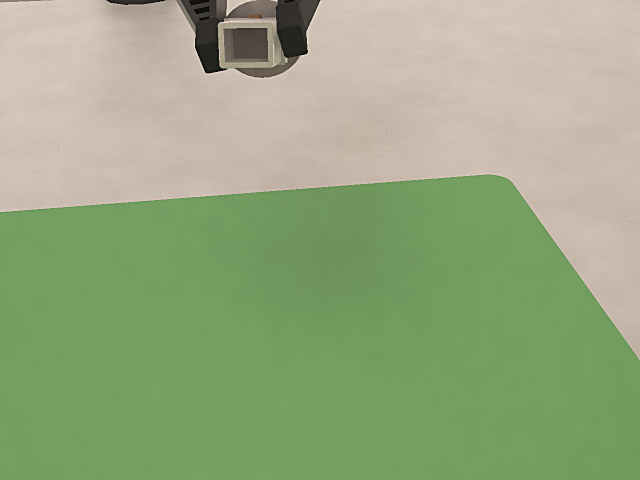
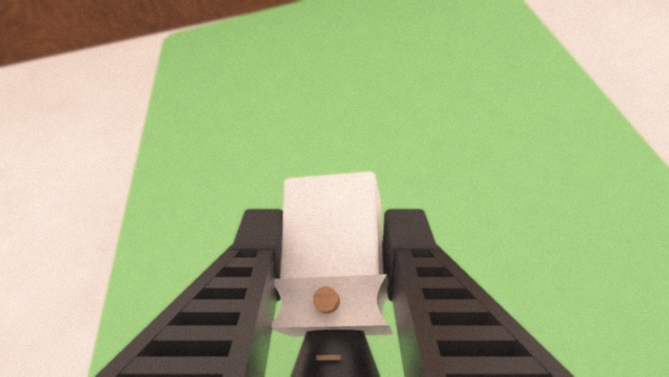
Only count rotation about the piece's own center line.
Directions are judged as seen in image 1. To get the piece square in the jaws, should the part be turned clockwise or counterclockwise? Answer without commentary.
Counterclockwise
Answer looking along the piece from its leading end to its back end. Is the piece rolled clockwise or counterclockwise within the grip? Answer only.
Clockwise
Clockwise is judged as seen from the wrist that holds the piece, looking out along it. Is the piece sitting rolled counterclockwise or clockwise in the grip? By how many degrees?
10° counterclockwise
